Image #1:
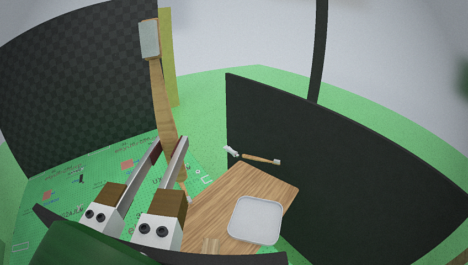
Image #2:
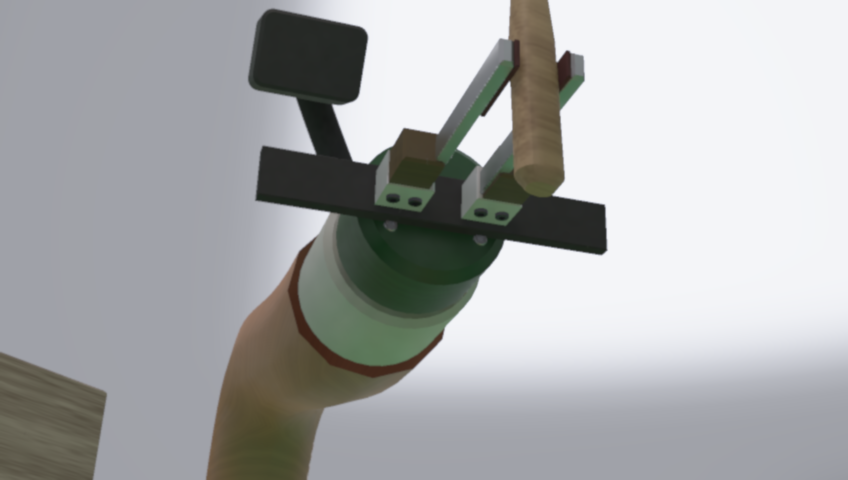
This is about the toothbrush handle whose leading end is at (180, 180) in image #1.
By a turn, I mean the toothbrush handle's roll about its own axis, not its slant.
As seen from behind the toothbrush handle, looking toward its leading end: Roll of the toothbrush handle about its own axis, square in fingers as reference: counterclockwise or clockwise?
counterclockwise

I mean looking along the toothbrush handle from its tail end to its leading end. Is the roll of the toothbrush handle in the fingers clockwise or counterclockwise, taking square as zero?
counterclockwise

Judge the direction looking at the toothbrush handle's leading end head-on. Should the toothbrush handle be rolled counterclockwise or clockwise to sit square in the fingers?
counterclockwise

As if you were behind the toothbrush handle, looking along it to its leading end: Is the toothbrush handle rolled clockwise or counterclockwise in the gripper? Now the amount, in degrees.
12.9° counterclockwise
